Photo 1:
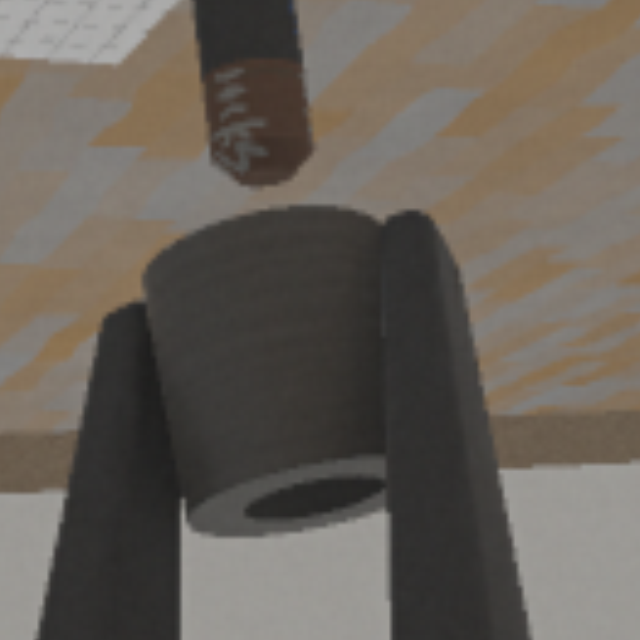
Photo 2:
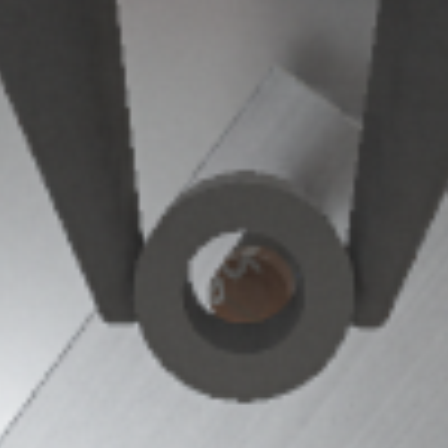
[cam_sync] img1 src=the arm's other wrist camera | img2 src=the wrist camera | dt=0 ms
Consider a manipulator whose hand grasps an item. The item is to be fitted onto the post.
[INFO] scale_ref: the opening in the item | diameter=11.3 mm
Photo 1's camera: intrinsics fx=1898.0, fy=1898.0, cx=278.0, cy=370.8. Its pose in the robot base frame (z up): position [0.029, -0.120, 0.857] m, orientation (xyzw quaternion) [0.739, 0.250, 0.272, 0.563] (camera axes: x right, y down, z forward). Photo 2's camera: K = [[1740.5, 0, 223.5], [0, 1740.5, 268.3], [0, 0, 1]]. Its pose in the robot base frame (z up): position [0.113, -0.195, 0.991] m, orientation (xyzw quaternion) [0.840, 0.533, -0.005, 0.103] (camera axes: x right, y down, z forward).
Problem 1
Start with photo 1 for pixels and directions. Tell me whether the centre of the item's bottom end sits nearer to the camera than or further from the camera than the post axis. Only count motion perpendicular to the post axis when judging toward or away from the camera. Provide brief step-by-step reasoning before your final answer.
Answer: Photo 1: leading end at [264, 257], post at [265, 177]
Photo 2: leading end at [244, 269], post at [246, 299]
Let g be the gap along the axis, d the offset away from photo 1's camera, and s the offset to the right in photo 1
s ≈ -0.9 mm
In photo 1 it looks 6.4 mm out along the axis: 0.95 g + 0.32 d = 6.4
In photo 2 it looks -2.6 mm out along the axis: 0.21 g + 0.96 d - 0.16 s = -2.6
Solving: g = 8.3 mm, d = -4.7 mm
=> Nearer

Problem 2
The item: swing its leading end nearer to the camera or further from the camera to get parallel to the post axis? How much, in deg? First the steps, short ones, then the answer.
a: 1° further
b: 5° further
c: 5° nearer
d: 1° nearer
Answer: If it were straight, the item would be seen about 74° from end-on
It's seen about 69° from end-on
Its rear end leans 74 - 69 = 5° nearer to the camera, so its leading end points further from the camera
=> c

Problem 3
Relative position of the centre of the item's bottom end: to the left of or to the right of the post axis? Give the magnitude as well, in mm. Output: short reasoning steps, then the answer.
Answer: Leading end at [264, 257], post at [265, 177]
Gap along the axis ≈ 8.3 mm
Pushed straight on, it lands at [252, 160]
Its miss has a component of 11.4 px to the left
Scale that way ≈ 12.02 px/mm
Offset = 11.4 / 12.02 = 0.9 mm
=> 0.9 mm left

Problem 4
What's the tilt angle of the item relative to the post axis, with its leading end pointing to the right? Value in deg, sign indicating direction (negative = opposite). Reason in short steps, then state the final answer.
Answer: Leading end at [264, 257]
20 mm back along its center line: [313, 492]
If it were straight, that would be at [294, 500]
The difference has a component of 20.1 px to the right
At about 12.78 px/mm, that's 20.1 / 12.78 = 1.6 mm
Its rear end leans asin(1.6 / 20) = 5° that way, so its leading end points to the left
=> -5
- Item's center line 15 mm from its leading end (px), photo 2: [244, 286]
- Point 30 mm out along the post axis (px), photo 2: [211, 359]
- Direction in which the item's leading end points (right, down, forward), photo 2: [0.01, -0.11, 0.99]
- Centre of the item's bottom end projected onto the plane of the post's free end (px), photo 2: [252, 256]
